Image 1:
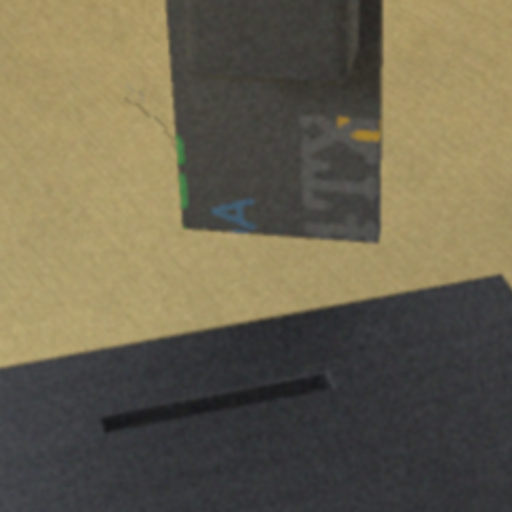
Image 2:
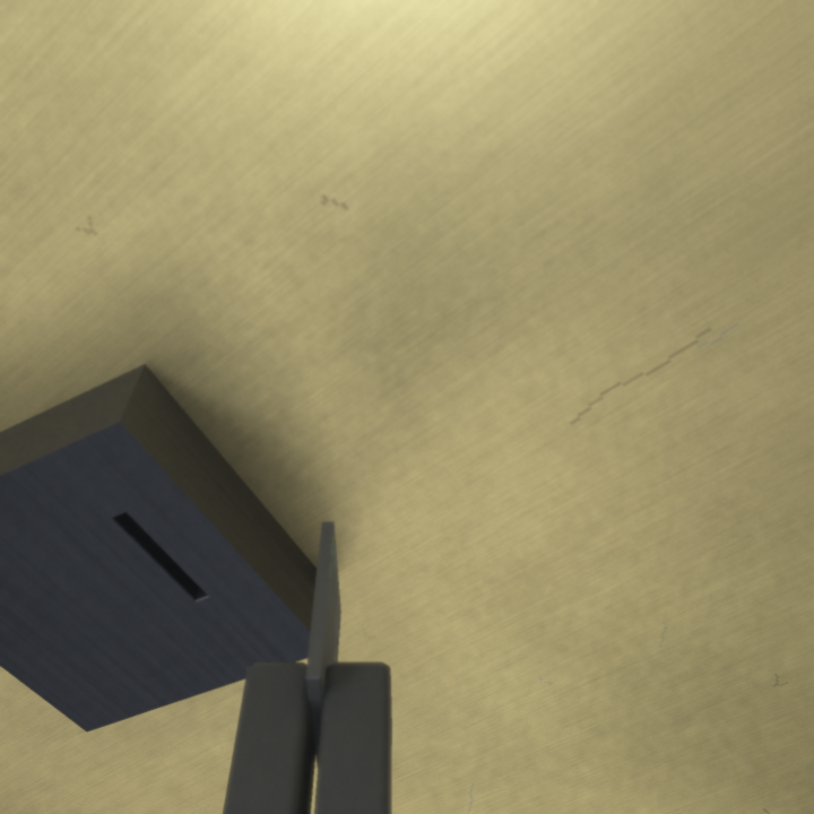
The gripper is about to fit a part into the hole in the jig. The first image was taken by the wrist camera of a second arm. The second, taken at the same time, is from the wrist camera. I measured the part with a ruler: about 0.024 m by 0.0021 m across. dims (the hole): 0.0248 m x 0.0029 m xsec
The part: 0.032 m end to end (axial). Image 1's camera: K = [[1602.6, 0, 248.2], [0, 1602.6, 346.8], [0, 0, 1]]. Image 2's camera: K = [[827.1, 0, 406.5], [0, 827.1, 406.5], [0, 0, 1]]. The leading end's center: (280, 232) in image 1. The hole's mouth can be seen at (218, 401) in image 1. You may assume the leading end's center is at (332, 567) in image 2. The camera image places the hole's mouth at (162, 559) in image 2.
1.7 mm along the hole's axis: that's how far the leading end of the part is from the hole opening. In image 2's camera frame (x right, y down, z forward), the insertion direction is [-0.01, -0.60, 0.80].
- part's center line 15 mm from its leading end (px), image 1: (277, 122)
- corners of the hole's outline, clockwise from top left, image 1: (100, 415), (325, 371), (334, 387), (105, 432)
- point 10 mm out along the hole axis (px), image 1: (213, 324)
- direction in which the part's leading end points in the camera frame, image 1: [0.04, 0.81, 0.59]
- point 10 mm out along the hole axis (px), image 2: (149, 601)
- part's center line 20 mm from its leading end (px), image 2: (324, 659)
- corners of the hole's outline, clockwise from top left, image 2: (112, 518), (126, 512), (208, 596), (195, 601)
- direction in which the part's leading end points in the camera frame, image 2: [-0.01, -0.60, 0.80]
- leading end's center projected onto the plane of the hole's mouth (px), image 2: (332, 561)
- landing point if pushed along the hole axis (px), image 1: (281, 244)
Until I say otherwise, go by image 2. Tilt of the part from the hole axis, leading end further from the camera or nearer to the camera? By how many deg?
0°
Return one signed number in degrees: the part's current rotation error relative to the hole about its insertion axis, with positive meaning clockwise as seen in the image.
27
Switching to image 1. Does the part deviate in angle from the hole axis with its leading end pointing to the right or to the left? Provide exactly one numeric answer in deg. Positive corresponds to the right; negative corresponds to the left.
0
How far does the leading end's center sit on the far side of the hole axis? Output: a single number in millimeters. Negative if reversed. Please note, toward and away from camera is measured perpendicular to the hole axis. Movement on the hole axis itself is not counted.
30.3
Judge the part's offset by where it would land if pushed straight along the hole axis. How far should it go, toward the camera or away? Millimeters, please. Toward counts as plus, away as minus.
+30.3 mm
